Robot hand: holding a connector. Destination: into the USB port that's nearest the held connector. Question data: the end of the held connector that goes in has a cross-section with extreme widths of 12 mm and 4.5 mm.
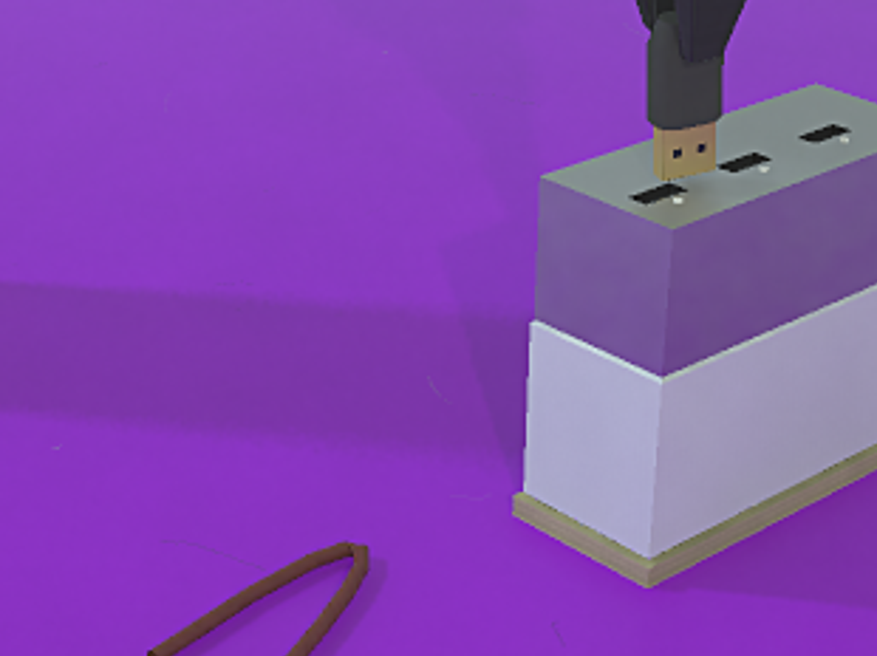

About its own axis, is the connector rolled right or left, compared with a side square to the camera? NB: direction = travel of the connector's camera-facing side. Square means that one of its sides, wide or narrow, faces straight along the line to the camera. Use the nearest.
Right

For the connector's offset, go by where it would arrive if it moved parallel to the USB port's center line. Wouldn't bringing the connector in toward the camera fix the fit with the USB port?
Yes

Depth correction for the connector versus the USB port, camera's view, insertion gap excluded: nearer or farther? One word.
nearer

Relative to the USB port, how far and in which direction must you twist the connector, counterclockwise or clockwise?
Twist it 22° counterclockwise.

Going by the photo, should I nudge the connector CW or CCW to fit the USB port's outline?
Nudge it 22° CCW.
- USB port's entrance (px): (657,193)
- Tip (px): (684,172)
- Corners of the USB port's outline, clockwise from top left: (627,197), (669,182), (688,190), (646,205)
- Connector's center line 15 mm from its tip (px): (684,104)
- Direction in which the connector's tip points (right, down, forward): [0.05, 0.84, 0.54]
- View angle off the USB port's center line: 68°
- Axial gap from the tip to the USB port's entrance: 2 mm
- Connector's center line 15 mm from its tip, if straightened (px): (689,102)
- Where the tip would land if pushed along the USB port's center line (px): (683,182)
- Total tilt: 6°
